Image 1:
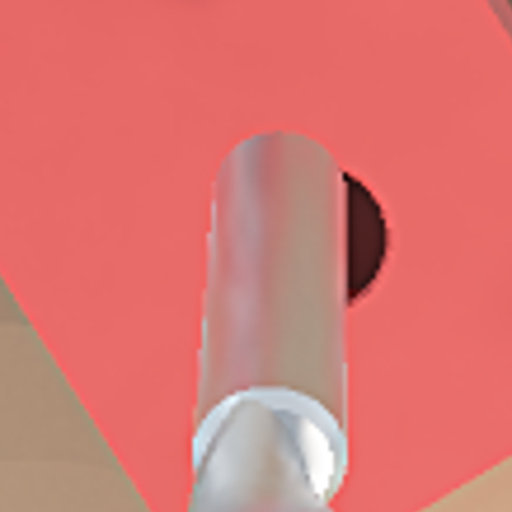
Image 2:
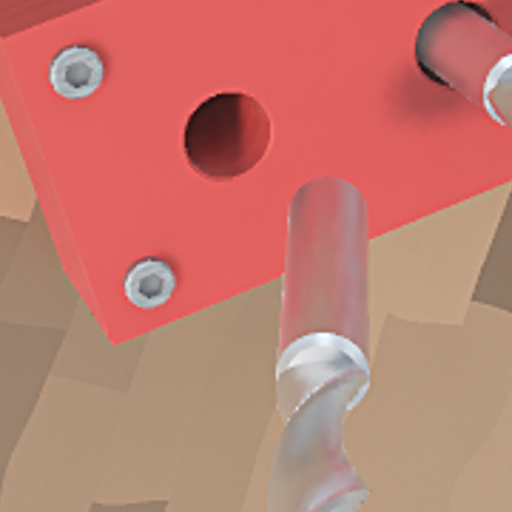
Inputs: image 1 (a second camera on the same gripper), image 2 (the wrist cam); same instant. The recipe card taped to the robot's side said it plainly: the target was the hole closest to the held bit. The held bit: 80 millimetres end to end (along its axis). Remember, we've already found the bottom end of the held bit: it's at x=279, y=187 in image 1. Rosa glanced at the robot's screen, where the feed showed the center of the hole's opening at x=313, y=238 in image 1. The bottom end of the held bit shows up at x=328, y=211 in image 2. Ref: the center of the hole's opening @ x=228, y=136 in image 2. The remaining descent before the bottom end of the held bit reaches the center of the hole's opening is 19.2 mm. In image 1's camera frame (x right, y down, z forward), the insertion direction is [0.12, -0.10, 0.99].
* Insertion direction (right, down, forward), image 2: [-0.34, -0.39, 0.85]
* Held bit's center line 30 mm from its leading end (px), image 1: x=271, y=411
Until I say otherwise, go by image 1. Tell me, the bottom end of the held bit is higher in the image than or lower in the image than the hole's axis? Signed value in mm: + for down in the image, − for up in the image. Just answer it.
-3.9
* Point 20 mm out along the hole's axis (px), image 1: x=271, y=257
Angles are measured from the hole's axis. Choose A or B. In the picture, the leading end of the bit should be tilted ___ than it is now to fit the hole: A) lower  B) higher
A
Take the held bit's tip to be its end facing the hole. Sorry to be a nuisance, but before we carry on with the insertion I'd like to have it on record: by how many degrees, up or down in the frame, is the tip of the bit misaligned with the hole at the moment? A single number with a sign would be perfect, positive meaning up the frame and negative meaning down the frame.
+19°
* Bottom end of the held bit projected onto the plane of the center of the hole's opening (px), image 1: x=319, y=175
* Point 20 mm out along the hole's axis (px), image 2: x=293, y=204
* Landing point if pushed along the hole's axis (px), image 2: x=263, y=145
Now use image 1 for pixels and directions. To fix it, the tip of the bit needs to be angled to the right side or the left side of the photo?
It needs to be angled to the right side.
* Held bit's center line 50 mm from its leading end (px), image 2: x=319, y=463
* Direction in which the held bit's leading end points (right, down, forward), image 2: [0.01, -0.42, 0.91]
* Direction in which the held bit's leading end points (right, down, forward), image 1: [0.01, -0.42, 0.91]
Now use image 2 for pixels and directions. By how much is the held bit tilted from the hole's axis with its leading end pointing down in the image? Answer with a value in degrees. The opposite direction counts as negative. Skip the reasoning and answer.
0
